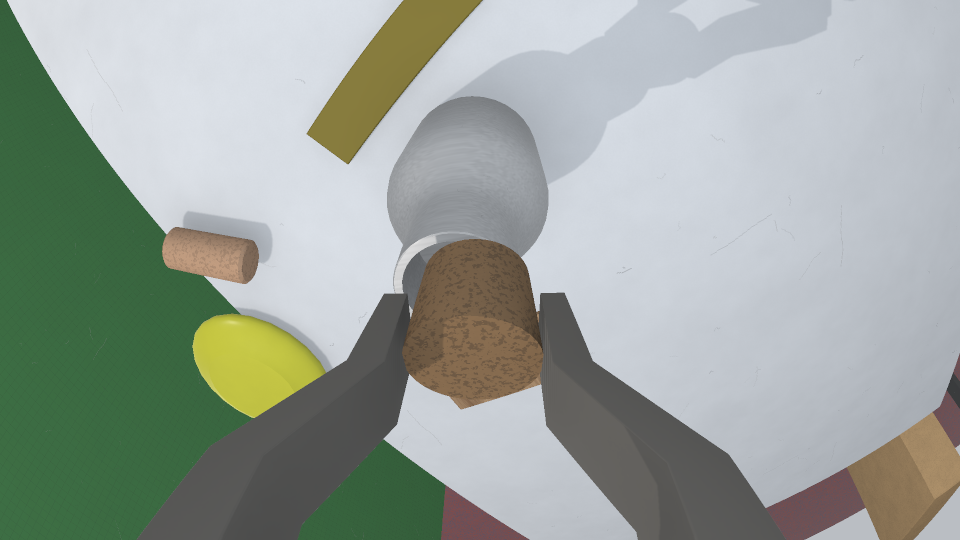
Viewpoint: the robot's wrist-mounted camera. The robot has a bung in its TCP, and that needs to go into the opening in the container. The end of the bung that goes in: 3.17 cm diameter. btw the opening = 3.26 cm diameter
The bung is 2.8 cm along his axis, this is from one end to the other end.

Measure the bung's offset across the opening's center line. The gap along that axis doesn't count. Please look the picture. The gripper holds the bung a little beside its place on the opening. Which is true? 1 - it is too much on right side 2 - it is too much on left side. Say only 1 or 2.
1
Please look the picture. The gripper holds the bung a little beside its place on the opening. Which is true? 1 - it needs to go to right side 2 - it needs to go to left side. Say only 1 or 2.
2
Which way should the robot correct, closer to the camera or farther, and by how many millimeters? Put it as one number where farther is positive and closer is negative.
+7 mm
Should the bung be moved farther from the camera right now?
Yes
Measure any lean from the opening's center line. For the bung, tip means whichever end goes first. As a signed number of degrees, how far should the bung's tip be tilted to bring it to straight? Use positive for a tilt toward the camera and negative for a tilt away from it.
-9°
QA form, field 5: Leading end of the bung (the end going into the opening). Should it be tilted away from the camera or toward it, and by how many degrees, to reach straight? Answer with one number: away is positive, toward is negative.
9°
